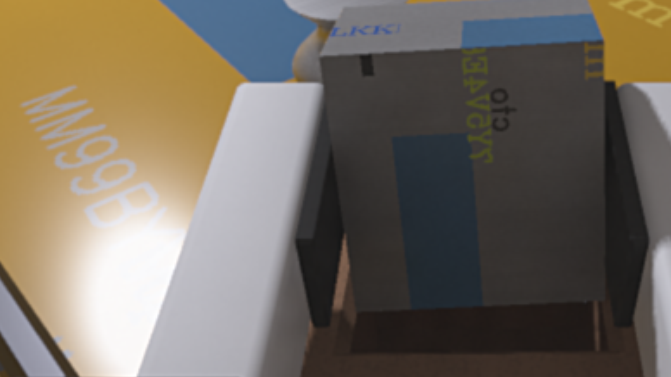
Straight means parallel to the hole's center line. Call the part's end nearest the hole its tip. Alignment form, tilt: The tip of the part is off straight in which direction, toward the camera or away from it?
The tip is off straight by 9.4° toward the camera.
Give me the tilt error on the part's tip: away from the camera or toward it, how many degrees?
Toward the camera, 9.4°
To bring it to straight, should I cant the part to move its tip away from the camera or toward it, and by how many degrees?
Tip away from the camera, 9.4°
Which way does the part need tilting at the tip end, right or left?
Left
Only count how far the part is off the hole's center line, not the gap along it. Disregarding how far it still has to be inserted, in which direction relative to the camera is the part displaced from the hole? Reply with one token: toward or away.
away
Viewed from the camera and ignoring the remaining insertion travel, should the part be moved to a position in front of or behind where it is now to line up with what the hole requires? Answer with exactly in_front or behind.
in_front
